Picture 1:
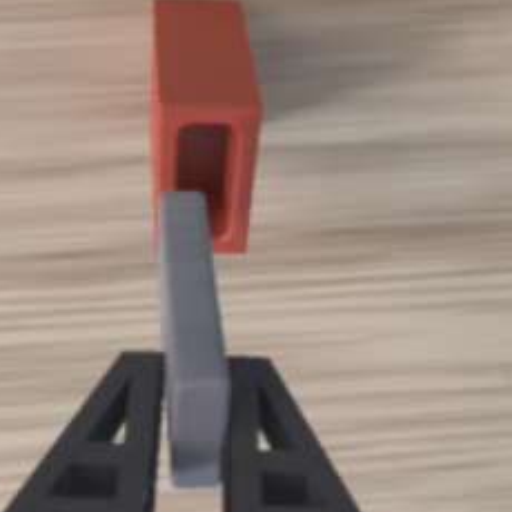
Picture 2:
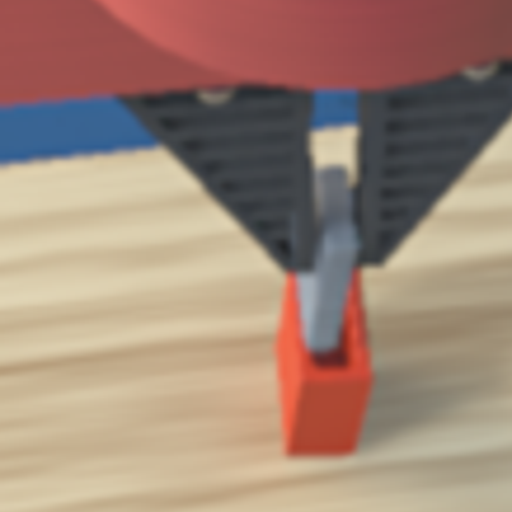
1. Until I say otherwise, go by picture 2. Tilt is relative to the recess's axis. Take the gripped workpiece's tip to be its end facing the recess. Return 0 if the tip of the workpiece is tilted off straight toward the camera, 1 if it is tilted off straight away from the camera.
0
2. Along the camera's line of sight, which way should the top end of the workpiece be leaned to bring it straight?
Toward the camera
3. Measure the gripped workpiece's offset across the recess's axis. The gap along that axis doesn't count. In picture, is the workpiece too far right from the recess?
No
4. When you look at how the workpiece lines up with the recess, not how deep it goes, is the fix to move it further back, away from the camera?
Yes
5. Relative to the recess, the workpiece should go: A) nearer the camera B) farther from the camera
B
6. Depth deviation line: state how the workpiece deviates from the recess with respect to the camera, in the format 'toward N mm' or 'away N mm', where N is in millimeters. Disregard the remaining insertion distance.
toward 3.1 mm
